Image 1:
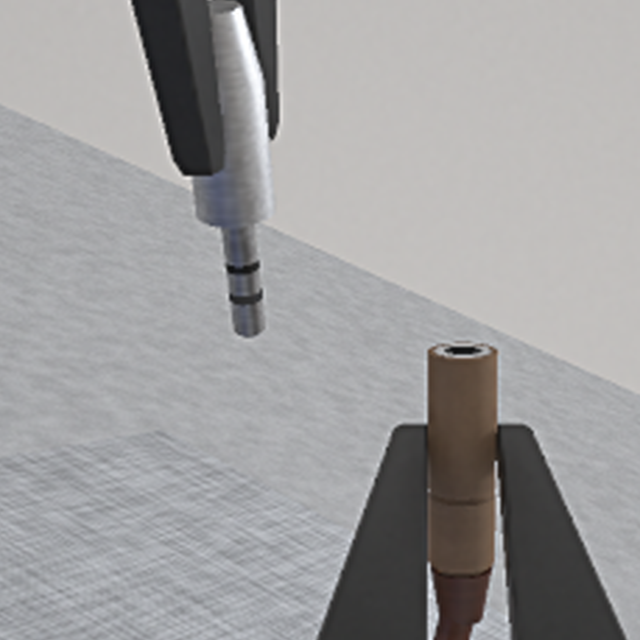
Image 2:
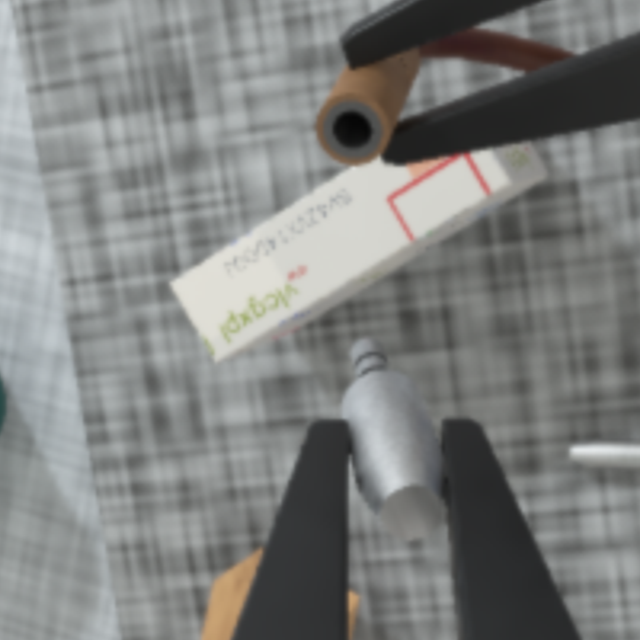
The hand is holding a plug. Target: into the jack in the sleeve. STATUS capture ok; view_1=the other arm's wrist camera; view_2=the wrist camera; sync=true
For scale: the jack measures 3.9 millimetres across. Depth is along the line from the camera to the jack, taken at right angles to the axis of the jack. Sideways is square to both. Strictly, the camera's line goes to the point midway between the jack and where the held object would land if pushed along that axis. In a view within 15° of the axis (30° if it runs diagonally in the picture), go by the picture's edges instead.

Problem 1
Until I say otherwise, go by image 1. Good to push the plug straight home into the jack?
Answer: No. Tilt the plug's tail end 2.6° right and 15.4° away from the camera, pivoting on its tip. Shift the plug 22.3 mm right and 7.8 mm towards the camera. Then slide it straight in.
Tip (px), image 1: (250, 332)
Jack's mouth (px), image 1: (462, 351)
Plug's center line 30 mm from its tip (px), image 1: (218, 55)
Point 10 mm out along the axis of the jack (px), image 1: (463, 254)
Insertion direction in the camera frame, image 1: [0.00, 0.95, 0.31]
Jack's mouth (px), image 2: (352, 129)
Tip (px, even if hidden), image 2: (367, 351)
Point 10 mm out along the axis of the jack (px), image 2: (334, 165)
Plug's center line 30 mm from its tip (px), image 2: (404, 487)
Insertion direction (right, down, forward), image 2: [0.16, -0.50, 0.85]
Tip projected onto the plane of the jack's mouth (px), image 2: (367, 349)
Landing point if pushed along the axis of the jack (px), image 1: (250, 336)
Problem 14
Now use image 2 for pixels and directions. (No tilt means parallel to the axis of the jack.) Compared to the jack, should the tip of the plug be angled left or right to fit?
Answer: Right.
